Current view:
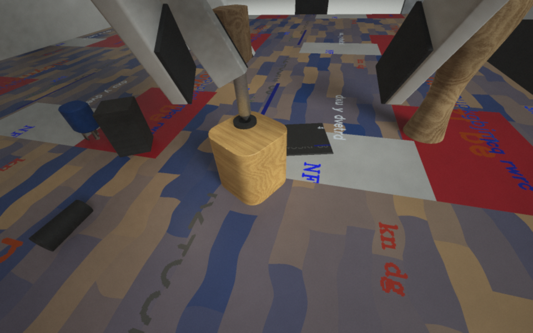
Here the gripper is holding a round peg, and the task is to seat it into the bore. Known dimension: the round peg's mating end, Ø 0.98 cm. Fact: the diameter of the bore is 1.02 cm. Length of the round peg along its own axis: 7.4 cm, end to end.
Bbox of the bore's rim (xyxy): [238, 116, 251, 123]
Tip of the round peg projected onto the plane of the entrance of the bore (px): [245, 119]
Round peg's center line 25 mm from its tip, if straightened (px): [242, 89]
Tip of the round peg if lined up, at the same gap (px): [244, 119]

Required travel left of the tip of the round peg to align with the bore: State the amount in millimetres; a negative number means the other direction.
0.8
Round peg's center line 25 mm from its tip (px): [241, 89]
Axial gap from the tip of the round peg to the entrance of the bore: 0.2 mm
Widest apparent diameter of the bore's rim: 13 px
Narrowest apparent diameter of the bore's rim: 7 px
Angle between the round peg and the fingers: 27°
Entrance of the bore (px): [244, 119]
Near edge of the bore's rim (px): [245, 123]
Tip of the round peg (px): [245, 119]
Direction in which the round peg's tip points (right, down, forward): [0.06, 0.73, 0.68]
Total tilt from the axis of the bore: 1°
